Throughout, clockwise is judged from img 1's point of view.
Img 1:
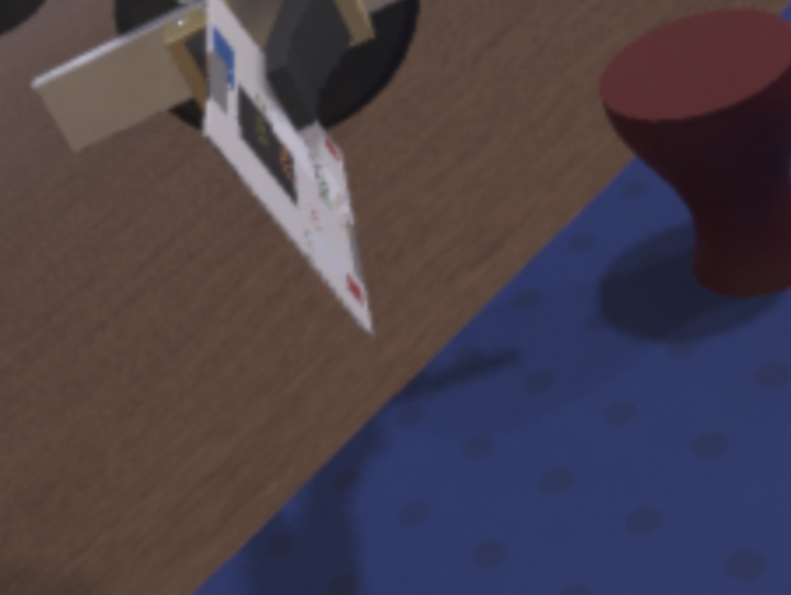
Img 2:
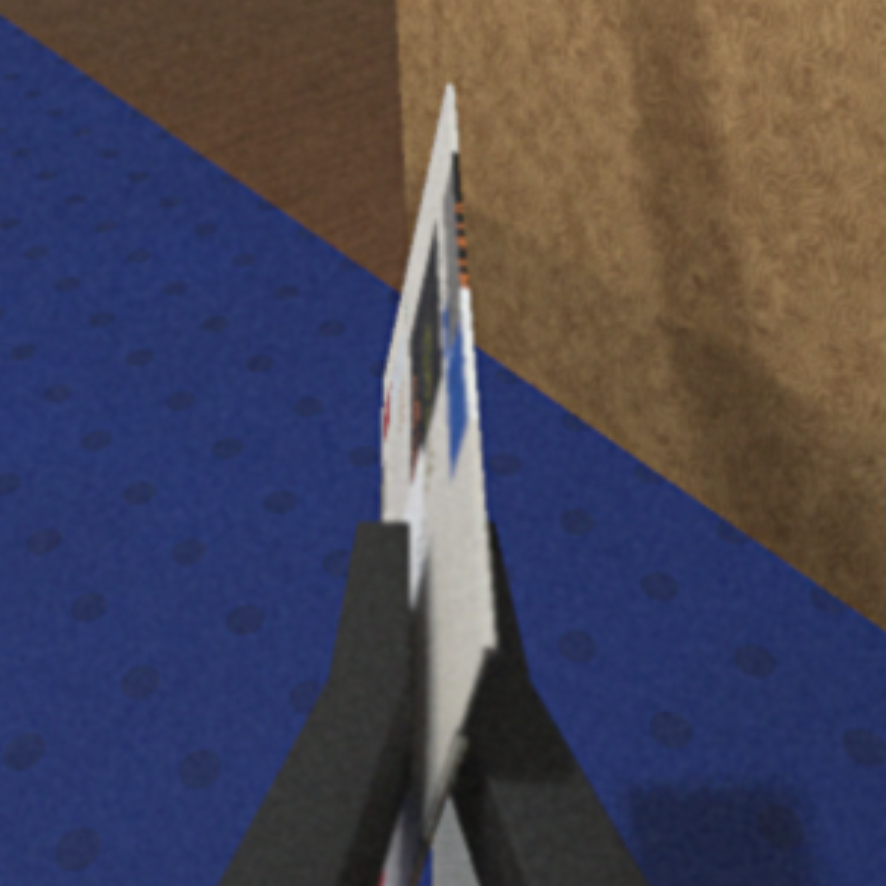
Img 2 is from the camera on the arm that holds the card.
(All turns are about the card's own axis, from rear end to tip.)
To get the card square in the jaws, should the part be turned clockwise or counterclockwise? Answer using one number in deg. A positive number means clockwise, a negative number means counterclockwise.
9.5
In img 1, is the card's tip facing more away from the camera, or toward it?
Toward
